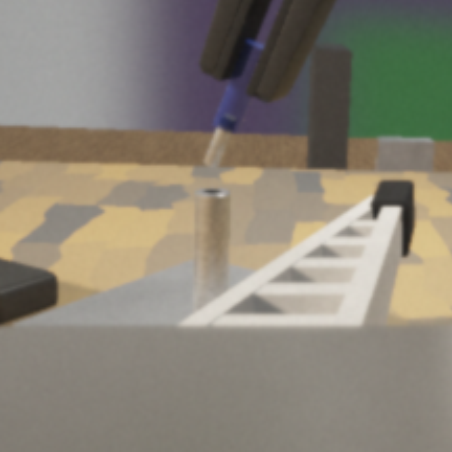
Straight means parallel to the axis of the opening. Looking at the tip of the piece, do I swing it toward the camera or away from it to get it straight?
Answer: Toward
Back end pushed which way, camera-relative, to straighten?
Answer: Away from the camera.
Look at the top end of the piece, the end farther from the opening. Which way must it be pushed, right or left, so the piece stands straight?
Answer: Left
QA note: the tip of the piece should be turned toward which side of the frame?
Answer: Right
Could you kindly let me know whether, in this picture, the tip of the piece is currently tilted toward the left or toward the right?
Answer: The tip is tilted toward the left.
